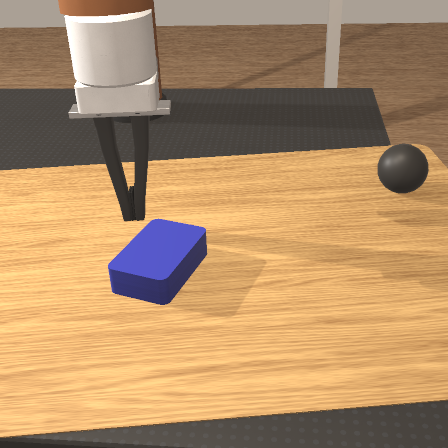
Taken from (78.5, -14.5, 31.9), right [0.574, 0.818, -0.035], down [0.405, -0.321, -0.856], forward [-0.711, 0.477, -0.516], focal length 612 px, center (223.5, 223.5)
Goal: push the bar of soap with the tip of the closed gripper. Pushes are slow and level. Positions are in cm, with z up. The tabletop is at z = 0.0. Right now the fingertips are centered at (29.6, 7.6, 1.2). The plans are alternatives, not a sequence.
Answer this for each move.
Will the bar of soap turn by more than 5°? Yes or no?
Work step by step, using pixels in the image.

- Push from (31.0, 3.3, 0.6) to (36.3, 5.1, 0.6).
Center of mass: (160, 259)
Path: (102, 242) to (145, 261)
Looking along the push, its line passes 0.3 cm right of the center of mass.
That leaves almost no lever to turn it.
Answer: No

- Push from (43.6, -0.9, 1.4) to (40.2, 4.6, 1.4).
Center of mass: (160, 259)
Path: (121, 322) to (160, 276)
Looking along the push, its line passes 1.4 cm right of the center of mass.
Pushing on the right turns it counterclockwise.
Answer: Yes

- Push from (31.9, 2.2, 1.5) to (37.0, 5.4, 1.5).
Center of mass: (160, 259)
Path: (93, 243) to (151, 255)
The line of the push goes through the center of mass.
That leaves almost no lever to turn it.
Answer: No
